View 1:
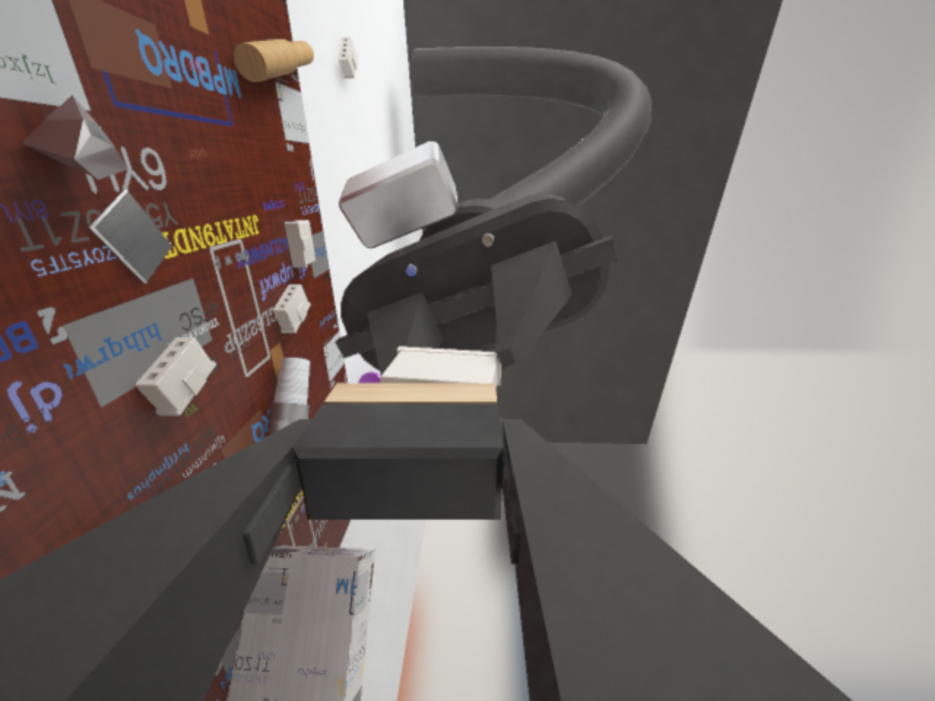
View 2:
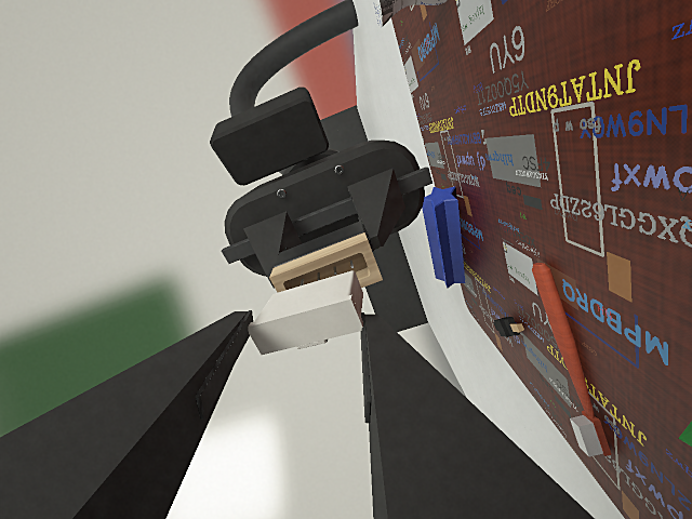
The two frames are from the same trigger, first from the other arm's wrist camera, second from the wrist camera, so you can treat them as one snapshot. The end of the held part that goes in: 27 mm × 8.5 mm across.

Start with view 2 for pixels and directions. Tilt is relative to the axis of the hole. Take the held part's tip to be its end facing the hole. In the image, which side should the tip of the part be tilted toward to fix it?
Left
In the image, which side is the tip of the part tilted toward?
Right
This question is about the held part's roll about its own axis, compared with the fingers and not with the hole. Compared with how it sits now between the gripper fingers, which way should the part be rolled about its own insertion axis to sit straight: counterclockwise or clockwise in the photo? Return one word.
clockwise
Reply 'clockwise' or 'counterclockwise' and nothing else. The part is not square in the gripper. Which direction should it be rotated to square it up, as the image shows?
clockwise
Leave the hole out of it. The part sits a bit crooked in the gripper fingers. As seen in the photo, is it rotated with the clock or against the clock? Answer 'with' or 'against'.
against
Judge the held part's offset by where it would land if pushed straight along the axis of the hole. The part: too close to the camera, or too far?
Too far
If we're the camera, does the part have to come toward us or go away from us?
toward us
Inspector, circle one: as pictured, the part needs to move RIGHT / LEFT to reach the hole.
Right
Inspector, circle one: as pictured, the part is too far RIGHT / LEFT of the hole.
Left
